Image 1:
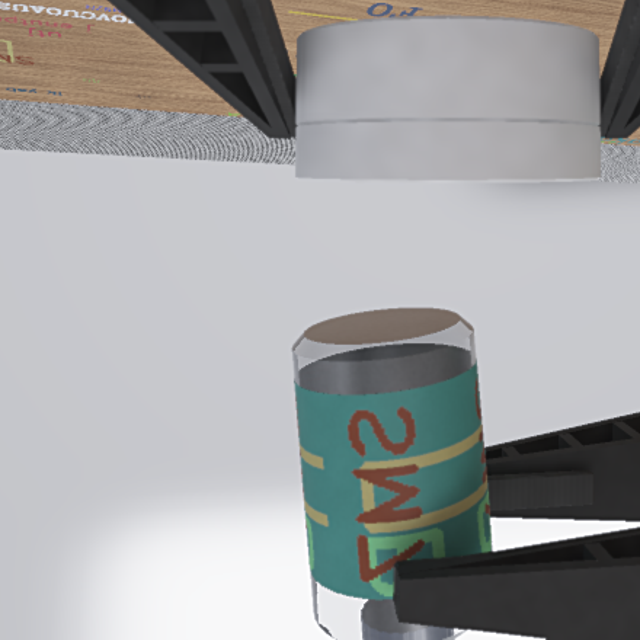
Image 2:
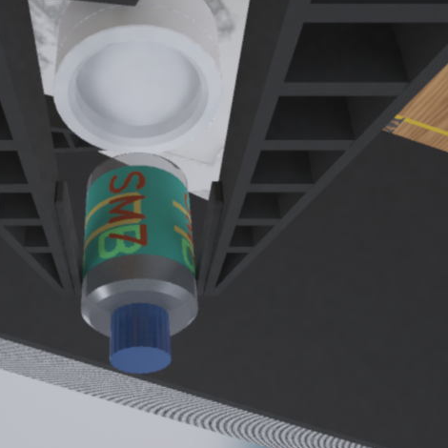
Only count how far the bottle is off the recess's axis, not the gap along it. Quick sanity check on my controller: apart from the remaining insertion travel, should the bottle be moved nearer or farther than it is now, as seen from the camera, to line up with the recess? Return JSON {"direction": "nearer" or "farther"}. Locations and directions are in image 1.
{"direction": "farther"}
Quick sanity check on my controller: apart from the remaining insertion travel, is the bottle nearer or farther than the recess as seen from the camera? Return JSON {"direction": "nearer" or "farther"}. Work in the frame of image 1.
{"direction": "nearer"}
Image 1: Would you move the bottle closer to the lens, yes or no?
No
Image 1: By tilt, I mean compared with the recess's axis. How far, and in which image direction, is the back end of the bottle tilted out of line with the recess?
5° to the right
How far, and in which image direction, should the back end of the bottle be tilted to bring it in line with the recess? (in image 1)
5° to the left
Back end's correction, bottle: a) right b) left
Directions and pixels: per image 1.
b
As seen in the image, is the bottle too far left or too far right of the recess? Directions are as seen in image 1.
Too far left
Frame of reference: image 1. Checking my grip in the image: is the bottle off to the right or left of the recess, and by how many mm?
Left, 11.0 mm
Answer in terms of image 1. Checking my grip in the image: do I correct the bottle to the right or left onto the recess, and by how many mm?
Right, 11.0 mm
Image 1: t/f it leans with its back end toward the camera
false
